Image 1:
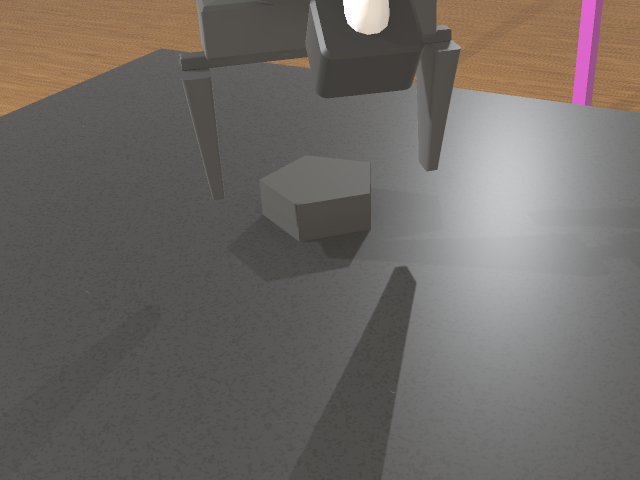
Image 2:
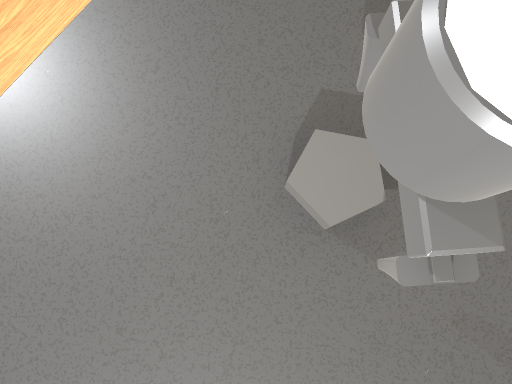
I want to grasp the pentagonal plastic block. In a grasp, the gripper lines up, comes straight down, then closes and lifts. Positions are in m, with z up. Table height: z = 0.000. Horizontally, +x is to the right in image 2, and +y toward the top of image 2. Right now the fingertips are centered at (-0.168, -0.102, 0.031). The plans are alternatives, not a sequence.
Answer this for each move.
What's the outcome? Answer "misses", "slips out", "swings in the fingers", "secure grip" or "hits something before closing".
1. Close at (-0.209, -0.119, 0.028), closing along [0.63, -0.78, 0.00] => misses
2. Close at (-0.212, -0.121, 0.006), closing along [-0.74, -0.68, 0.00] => hits something before closing
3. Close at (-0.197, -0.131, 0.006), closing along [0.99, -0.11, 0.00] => slips out
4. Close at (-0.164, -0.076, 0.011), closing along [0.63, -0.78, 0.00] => slips out
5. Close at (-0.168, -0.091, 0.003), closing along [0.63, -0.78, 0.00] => slips out
